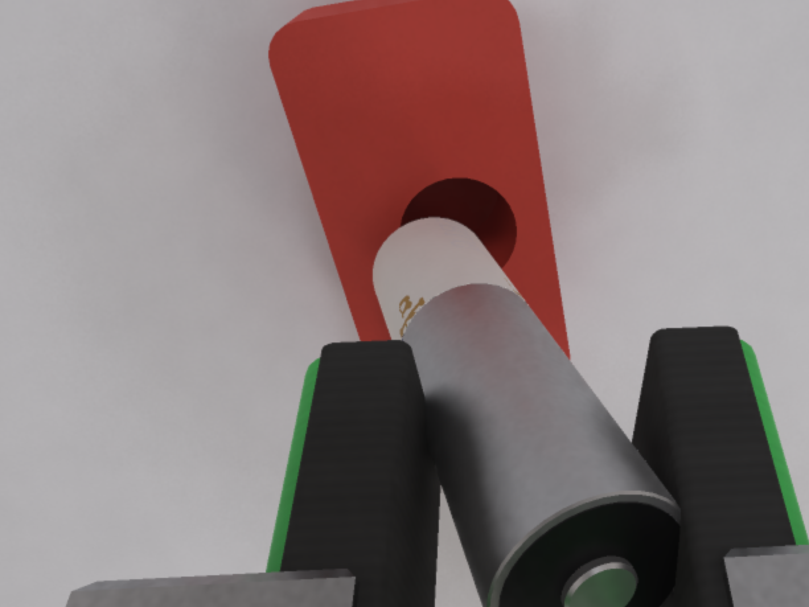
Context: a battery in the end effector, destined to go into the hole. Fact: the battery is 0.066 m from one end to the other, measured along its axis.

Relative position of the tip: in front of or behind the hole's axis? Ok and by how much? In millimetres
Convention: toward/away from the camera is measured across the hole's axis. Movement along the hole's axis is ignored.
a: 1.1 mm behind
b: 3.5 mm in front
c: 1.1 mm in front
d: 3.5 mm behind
d
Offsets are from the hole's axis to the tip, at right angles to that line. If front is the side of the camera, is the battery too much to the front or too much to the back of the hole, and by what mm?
Too much to the back, 3.5 mm.
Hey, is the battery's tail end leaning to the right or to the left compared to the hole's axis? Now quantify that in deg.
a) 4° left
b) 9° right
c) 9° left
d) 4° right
b
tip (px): (431, 272)
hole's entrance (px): (459, 234)
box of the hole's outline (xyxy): [400, 177, 516, 287]
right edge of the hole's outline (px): (516, 226)
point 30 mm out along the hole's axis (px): (478, 320)
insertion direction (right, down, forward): [-0.19, -0.47, 0.86]
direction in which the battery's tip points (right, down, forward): [-0.35, -0.45, 0.82]
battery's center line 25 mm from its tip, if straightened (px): (440, 352)
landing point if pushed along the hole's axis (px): (429, 259)
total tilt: 9°
